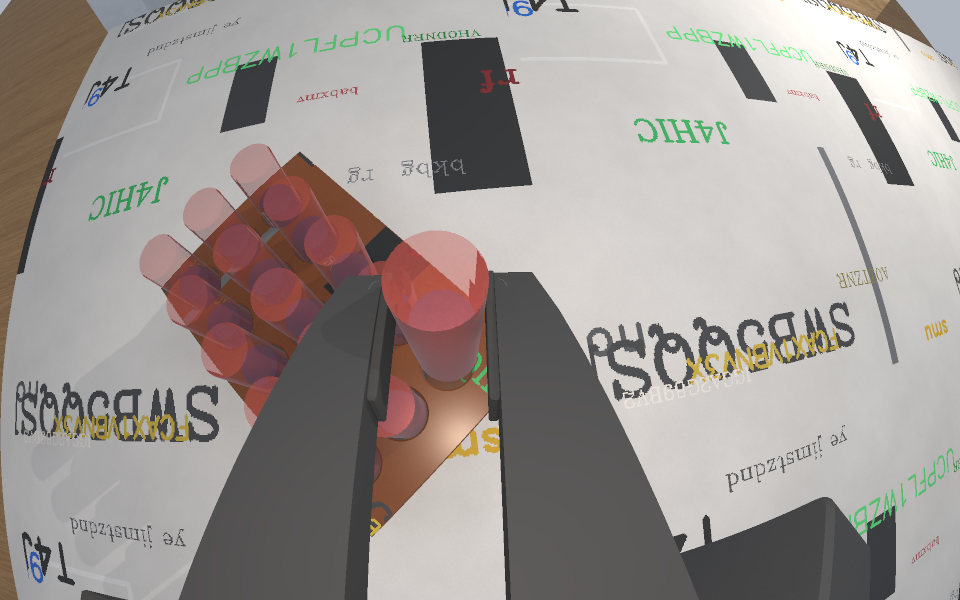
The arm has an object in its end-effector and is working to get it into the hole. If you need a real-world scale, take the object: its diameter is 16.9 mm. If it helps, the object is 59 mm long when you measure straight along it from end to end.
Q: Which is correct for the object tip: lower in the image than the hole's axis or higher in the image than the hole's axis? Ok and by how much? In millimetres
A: Lower, 1.6 mm

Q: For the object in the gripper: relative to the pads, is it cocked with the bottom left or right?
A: Left

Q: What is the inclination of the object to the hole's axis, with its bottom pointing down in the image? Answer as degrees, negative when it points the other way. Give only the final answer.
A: 0
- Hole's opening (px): (446, 363)
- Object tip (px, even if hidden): (447, 352)
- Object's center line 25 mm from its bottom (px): (443, 331)
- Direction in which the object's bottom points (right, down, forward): [-0.04, 0.31, 0.95]

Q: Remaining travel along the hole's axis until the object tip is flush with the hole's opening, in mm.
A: Hard to tell when looking along the axis: about 24 to 41 mm. A side view would settle it.
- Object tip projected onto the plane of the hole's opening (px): (450, 367)
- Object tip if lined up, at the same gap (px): (443, 346)
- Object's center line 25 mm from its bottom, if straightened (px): (443, 331)
